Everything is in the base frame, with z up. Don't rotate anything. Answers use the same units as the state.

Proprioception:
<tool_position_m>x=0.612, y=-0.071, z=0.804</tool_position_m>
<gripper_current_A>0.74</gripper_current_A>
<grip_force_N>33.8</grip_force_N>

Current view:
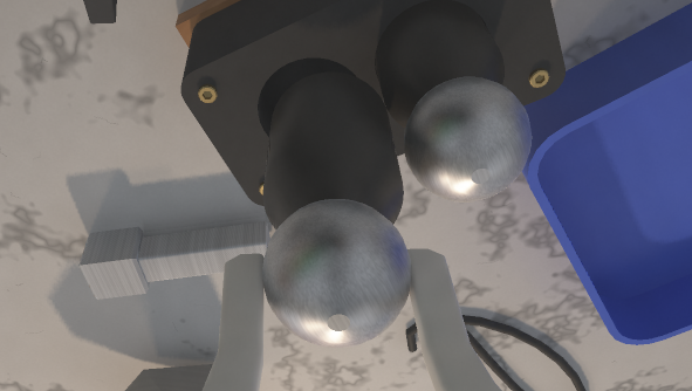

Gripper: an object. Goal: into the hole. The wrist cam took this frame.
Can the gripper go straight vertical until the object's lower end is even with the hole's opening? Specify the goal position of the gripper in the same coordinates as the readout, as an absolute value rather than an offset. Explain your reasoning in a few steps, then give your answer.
Now at x=0.612, y=-0.071, z=0.804
Move by x=0.000, y=0.000, z=-0.013
x: 0.612 + 0.000 = 0.612
y: -0.071 + 0.000 = -0.071
z: 0.804 - 0.013 = 0.791
So: x=0.612, y=-0.071, z=0.791
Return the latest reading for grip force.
33.8 N
